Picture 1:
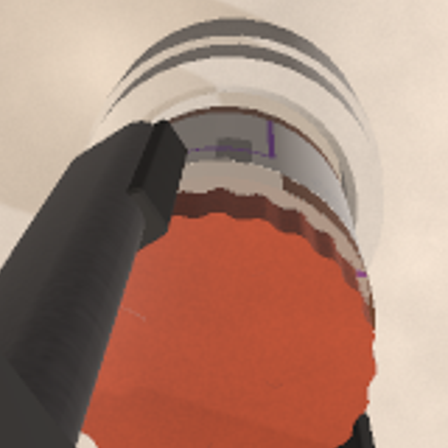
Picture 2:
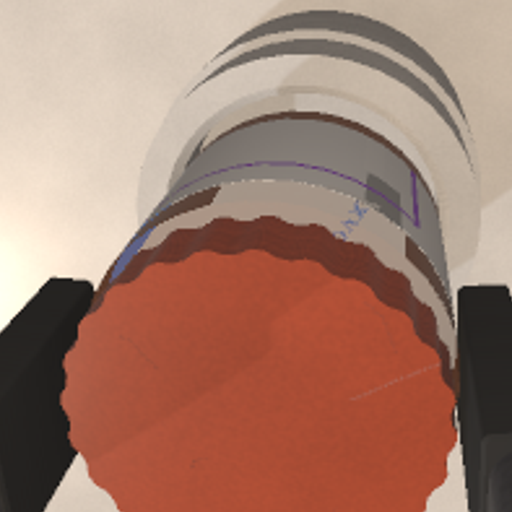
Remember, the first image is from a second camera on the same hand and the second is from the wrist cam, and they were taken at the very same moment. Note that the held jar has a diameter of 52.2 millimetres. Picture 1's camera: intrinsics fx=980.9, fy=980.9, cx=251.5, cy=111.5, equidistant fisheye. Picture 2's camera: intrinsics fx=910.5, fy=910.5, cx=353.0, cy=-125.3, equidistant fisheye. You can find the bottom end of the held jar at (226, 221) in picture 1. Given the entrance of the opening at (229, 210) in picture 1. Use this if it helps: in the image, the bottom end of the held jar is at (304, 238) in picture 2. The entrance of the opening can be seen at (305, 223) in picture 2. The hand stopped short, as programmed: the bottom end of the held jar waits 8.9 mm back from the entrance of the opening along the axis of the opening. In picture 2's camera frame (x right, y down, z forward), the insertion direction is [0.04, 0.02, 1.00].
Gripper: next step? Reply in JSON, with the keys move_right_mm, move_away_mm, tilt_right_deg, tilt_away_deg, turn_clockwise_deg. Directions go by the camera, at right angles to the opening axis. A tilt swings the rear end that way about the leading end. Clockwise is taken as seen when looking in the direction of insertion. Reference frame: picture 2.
{"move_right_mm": -0.5, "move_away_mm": 0.3, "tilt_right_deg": 0, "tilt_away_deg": 0, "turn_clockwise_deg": 0}
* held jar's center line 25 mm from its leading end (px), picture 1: (223, 263)
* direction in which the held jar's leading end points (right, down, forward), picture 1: [0.00, -0.22, 0.98]
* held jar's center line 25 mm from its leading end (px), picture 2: (290, 290)
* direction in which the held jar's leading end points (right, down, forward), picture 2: [0.04, 0.03, 1.00]
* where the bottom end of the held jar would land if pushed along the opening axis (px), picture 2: (308, 222)
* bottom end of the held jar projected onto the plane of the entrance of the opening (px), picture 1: (227, 208)
